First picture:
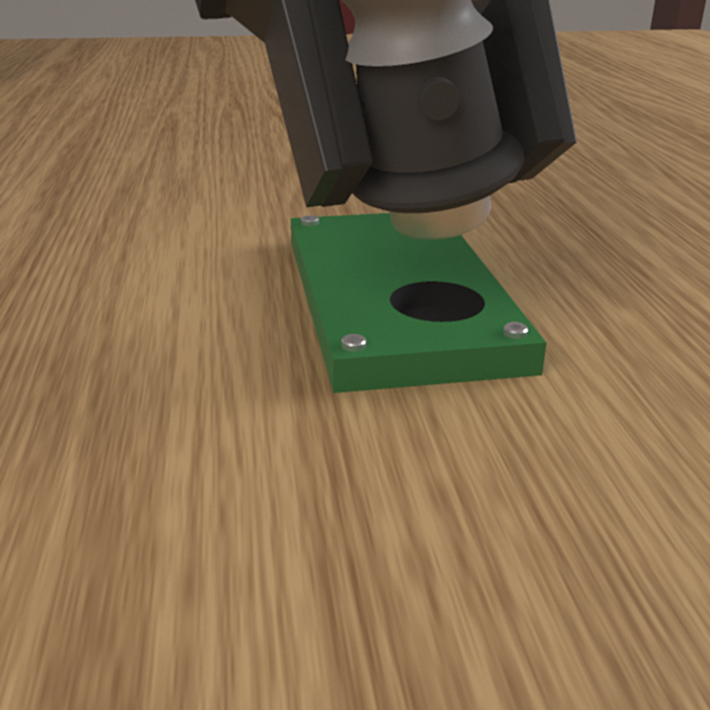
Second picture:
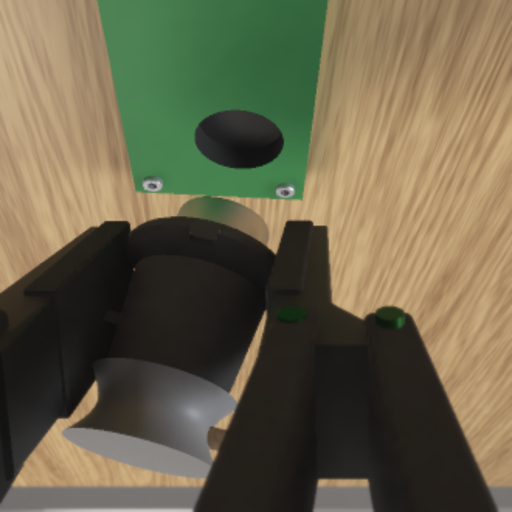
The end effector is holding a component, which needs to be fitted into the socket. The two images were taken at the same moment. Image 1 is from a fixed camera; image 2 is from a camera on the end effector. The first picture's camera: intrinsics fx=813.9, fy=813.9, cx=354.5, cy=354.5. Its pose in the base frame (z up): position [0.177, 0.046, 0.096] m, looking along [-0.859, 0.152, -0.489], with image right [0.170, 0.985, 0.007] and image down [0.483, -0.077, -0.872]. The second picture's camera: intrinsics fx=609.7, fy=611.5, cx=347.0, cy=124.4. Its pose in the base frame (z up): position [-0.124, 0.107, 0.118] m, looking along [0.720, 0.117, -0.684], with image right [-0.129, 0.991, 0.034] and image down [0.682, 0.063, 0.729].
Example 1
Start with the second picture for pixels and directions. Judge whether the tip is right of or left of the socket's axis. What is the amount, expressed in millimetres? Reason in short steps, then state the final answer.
Tip at (225,222), socket at (239,141)
Gap along the axis ≈ 23.2 mm
Pushed straight in, it lands at (234,150)
Its miss has a component of 4.1 px left
Scale that way ≈ 3.77 px/mm
Offset = 4.1 / 3.77 = 1.1 mm
Answer: left, 1.1 mm
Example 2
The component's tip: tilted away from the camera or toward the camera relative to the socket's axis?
toward
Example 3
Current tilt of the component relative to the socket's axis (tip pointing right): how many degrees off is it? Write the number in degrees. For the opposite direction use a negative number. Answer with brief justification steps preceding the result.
Tip at (225,222)
50 mm back along its center line: (145,442)
If it were straight, that would be at (198,443)
The difference has a component of 54.1 px left
At about 5.37 px/mm, that's 54.1 / 5.37 = 10.1 mm
Its tail end leans asin(10.1 / 50) = 12° that way, so its tip points right
Answer: 12
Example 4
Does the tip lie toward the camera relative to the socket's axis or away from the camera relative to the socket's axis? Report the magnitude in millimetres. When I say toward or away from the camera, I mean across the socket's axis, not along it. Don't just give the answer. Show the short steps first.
The second picture: tip at (225,222), socket at (239,141)
The first picture: tip at (441,216), socket at (437,300)
Let g be the gap along the axis, d the offset away from the second picture's camera, and s the offset to the right in the second picture
s ≈ -1.1 mm
In the second picture it looks 20.1 mm out along the axis: 0.75 g + 0.66 d = 20.1
In the first picture it looks 19.2 mm out along the axis: 0.9 g - 0.42 d + 0.09 s = 19.2
Solving: g = 23.3 mm, d = 4.0 mm
Answer: away, 4.0 mm
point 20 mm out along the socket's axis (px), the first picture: (441,223)
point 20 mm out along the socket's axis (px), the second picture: (232,202)
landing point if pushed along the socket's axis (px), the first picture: (435,307)
